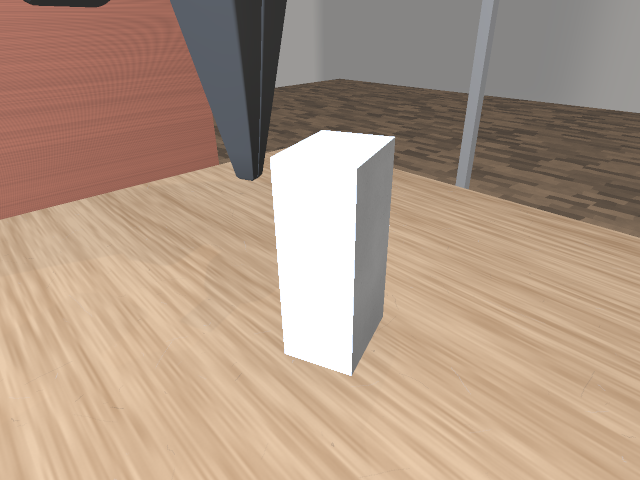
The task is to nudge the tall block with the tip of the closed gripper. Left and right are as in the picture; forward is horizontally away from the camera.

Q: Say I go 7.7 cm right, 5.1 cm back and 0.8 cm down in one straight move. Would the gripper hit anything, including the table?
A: Yes.
